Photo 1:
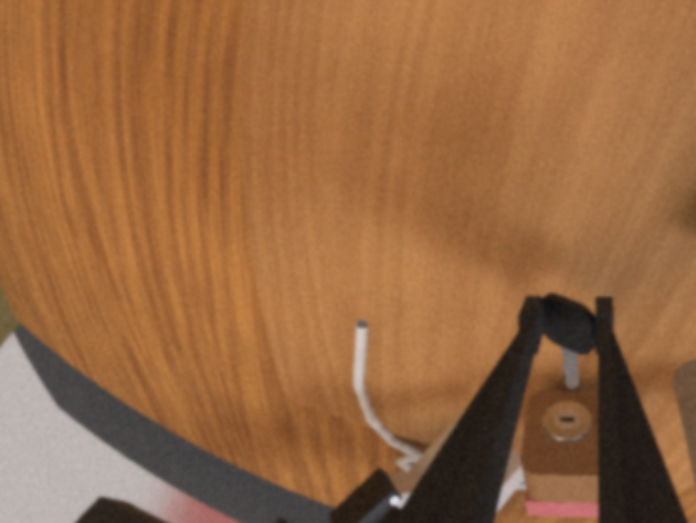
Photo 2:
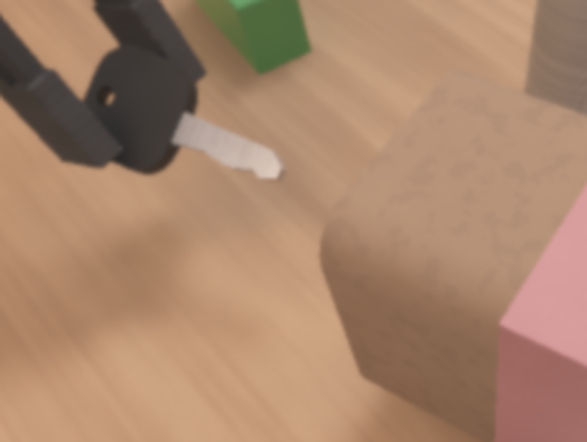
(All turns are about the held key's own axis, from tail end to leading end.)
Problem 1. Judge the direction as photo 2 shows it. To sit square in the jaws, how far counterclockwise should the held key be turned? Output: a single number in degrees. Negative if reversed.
-30
